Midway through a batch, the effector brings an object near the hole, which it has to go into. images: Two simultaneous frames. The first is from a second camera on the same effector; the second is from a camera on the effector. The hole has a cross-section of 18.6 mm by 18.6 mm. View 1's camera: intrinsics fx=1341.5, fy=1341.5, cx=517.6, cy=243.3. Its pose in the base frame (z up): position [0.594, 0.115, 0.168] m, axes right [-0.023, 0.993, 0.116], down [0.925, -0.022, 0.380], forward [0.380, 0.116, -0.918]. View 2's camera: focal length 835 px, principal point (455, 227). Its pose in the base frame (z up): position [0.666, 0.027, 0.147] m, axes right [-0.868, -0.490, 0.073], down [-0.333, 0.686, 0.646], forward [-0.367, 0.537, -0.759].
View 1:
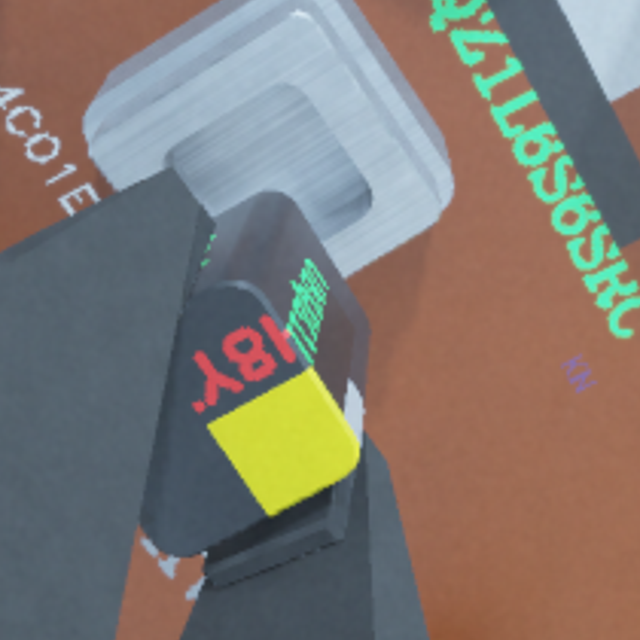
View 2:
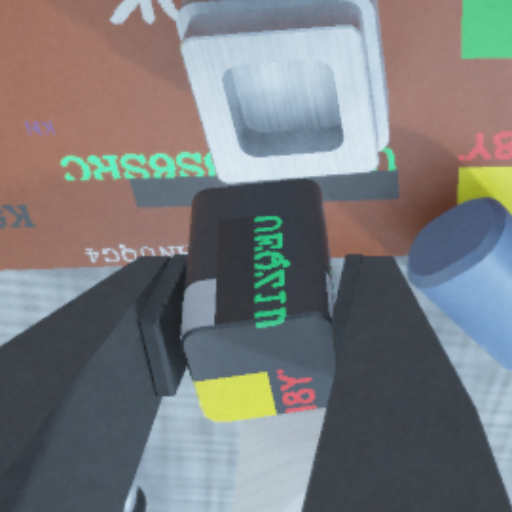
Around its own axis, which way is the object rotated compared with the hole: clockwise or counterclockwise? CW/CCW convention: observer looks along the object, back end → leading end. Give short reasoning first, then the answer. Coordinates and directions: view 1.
Across its leading end, its midline runs from (197, 225) to (300, 382)
Matched to the hole, that would run from (193, 227) to (304, 380)
So it's rolled about 3° clockwise
Answer: Clockwise
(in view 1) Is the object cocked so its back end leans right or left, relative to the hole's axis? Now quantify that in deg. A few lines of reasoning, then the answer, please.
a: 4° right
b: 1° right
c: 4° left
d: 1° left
Leading end at (249, 305)
20 mm back along its center line: (218, 392)
If it were straight, that would be at (232, 415)
The difference has a component of 17.2 px left
At about 13.26 px/mm, that's 17.2 / 13.26 = 1.3 mm
Its back end leans asin(1.3 / 20) = 4° that way, so its leading end points right
Answer: c
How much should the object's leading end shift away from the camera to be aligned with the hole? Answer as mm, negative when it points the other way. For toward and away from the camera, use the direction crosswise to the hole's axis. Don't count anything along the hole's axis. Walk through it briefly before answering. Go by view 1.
View 1: leading end at (249, 305), hole at (269, 183)
View 2: leading end at (264, 230), hole at (285, 110)
Let g be the gap along the axis, d the offset away from view 1's camera, and s the offset to the right in view 1
s ≈ 0.1 mm
In view 1 it looks 11.3 mm out along the axis: 0.34 g + 0.94 d = 11.3
In view 2 it looks 17.2 mm out along the axis: 0.54 g - 0.37 d + 0.75 s = 17.2
Solving: g = 32.0 mm, d = 0.4 mm
Answer: -0.4
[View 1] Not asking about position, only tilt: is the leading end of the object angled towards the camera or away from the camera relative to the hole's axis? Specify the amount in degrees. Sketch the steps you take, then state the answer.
If it were straight, the object would be seen about 25° from end-on
It's seen about 21° from end-on
Its back end leans 25 - 21 = 4° towards the camera, so its leading end points away from the camera
Answer: Away, 4°
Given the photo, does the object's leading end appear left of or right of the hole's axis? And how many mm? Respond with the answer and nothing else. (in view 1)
Right, 0.1 mm
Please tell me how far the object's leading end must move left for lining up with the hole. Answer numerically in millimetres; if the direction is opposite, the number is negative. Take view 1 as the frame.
+0.1
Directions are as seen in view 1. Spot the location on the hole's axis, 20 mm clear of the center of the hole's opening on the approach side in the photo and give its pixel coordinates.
(257, 251)
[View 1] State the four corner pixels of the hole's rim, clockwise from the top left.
(150, 160), (290, 72), (383, 205), (248, 287)
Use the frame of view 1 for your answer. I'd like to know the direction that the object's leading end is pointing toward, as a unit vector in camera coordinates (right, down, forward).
[-0.07, -0.29, 0.96]
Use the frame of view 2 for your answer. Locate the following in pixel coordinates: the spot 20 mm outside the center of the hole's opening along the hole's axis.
(274, 181)
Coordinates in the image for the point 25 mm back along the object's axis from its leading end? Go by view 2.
(266, 364)
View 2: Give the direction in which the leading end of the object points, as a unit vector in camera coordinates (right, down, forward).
[-0.18, -0.64, 0.74]
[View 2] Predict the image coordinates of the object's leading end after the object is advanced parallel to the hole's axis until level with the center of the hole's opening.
(282, 109)
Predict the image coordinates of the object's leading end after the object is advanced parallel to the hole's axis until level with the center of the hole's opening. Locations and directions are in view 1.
(269, 186)
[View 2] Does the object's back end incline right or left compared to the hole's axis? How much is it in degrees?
Right, 6°
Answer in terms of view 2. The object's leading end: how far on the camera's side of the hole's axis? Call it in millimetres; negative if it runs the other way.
+0.1
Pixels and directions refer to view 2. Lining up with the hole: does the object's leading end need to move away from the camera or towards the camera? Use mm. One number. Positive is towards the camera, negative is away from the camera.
-0.1
